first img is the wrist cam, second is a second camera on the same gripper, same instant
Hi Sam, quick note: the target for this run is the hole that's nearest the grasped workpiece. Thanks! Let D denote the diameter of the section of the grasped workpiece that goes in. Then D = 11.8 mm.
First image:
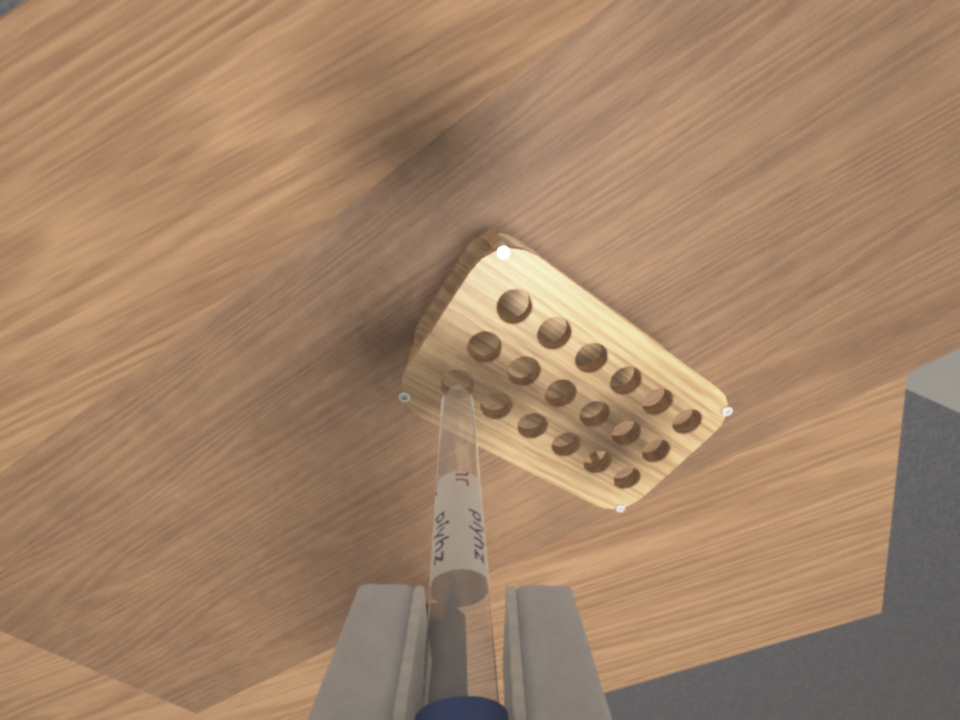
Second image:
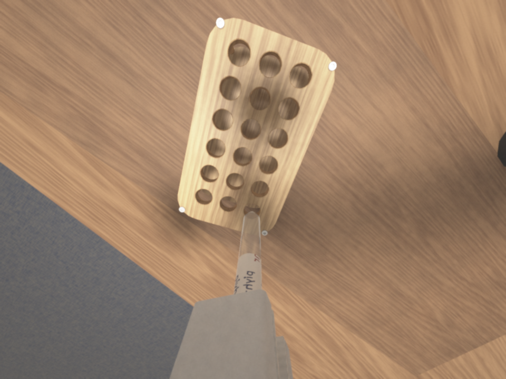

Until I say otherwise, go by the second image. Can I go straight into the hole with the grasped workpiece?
Yes. It's lined up and straight, so slide it straight in.
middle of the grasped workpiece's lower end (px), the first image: (457, 387)
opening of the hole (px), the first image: (457, 384)
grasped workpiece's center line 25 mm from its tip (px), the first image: (457, 425)
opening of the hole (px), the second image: (252, 211)
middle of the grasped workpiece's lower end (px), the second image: (252, 212)
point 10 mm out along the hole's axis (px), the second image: (251, 217)
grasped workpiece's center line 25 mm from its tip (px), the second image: (251, 231)
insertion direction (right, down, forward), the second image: [0.02, -0.37, 0.93]
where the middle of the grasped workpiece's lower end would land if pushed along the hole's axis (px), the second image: (252, 211)
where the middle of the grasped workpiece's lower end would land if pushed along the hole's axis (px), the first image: (457, 384)
